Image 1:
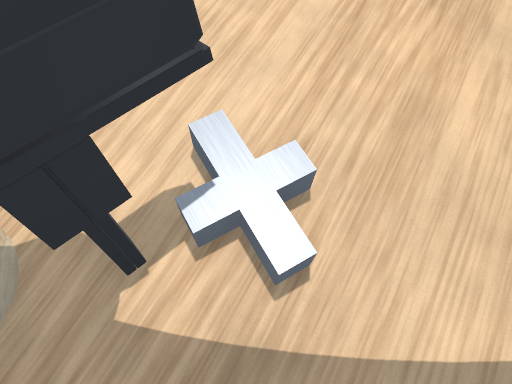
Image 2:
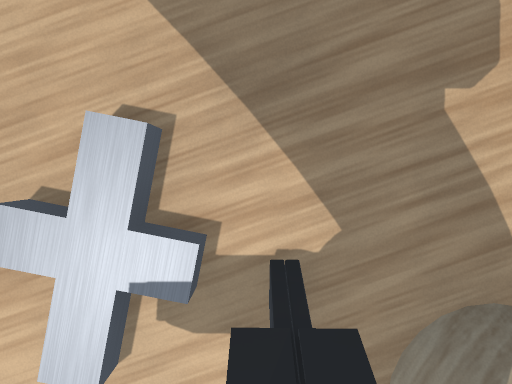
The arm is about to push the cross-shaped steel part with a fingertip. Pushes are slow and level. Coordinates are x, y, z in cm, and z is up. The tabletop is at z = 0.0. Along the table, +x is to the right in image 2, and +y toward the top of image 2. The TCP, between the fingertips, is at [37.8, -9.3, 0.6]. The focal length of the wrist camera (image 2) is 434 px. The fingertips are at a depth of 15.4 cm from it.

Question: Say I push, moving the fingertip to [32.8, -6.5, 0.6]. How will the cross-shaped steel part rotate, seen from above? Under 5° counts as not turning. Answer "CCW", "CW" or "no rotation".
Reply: CCW

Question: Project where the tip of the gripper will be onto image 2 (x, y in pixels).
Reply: [143, 201]

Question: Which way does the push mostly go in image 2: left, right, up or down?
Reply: left

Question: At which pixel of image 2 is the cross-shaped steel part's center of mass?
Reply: [103, 248]
